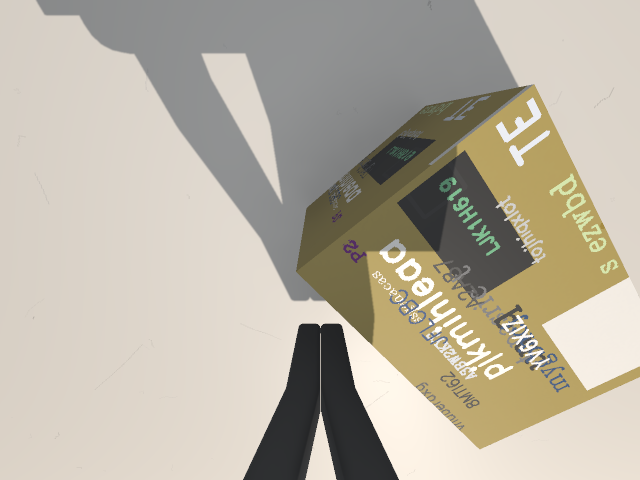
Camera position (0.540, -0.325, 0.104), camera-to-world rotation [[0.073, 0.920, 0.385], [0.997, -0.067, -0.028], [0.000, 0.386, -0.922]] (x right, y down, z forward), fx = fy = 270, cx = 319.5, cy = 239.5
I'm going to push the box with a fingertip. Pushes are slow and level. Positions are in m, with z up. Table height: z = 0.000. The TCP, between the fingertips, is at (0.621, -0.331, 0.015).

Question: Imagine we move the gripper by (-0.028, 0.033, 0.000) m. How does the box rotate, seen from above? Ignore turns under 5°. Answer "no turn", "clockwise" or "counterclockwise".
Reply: no turn

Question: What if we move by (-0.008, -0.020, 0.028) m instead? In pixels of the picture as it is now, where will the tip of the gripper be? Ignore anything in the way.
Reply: (254, 386)

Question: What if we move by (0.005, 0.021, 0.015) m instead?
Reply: (378, 373)
